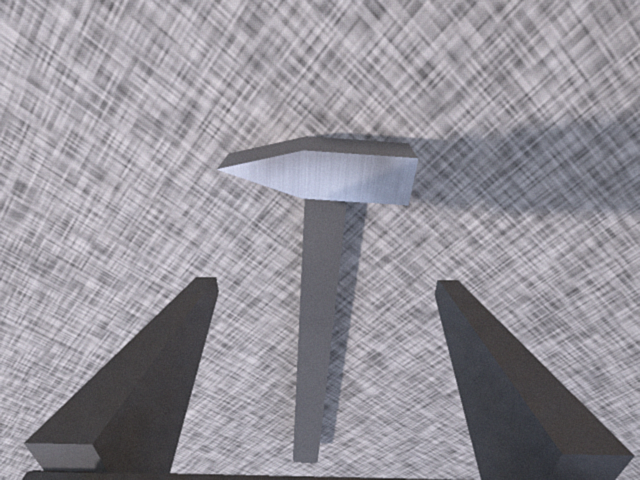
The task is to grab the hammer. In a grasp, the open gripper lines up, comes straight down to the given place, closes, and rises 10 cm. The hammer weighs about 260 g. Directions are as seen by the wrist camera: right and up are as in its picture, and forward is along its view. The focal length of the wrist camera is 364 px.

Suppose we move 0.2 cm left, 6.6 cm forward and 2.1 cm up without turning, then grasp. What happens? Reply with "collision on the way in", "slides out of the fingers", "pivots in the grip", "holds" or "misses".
holds

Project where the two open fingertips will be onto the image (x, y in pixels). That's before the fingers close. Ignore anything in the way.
(251, 224) and (390, 225)

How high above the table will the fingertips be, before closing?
0.7 cm

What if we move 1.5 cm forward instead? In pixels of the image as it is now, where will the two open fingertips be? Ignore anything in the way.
(229, 278) and (422, 281)

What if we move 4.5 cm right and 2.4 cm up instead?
(361, 206) and (581, 208)

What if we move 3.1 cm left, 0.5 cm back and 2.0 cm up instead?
(111, 218) and (338, 220)

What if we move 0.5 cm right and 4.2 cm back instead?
(182, 309) and (529, 314)

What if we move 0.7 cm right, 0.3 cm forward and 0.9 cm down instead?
(242, 312) and (455, 315)

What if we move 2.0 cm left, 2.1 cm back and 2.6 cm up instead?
(115, 194) and (382, 196)
